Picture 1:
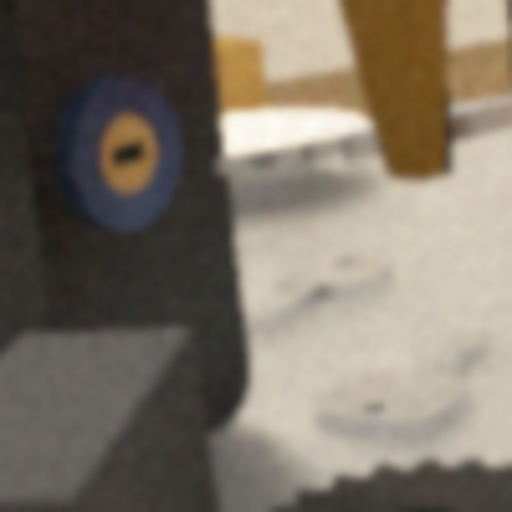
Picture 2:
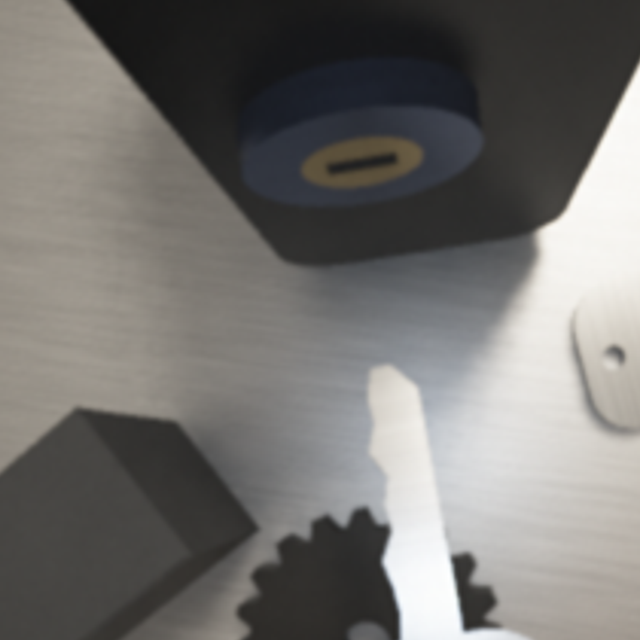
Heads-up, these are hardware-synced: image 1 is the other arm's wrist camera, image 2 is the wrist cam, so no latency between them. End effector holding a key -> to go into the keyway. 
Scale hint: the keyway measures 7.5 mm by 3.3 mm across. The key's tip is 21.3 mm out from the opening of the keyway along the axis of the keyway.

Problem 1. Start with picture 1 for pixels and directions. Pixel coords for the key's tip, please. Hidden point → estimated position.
(221, 166)

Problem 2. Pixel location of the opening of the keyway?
(128, 154)

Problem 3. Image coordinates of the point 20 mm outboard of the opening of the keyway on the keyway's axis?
(216, 159)

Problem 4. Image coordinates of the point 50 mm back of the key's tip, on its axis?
(490, 116)

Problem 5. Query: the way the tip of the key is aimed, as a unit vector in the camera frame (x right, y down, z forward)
[-0.87, 0.20, 0.44]

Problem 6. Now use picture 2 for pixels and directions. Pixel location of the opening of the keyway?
(362, 163)

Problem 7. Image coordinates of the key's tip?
(381, 370)

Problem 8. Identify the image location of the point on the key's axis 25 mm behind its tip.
(421, 597)

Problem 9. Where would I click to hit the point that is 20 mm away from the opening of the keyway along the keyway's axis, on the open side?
(385, 356)

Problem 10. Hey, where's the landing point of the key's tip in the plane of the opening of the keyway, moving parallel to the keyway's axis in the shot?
(357, 167)

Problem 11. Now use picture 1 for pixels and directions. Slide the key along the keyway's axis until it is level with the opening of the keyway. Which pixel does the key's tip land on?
(126, 159)

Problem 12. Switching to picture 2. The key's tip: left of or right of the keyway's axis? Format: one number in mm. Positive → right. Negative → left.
-1

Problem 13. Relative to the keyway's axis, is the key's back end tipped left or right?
Right

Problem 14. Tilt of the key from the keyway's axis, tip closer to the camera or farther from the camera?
Farther

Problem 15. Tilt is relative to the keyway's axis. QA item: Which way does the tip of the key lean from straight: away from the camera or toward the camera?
The tip leans 10° away from the camera.

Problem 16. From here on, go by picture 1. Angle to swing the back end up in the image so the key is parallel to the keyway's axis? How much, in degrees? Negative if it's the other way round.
-11

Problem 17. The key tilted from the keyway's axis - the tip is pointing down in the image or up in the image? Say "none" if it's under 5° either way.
Down
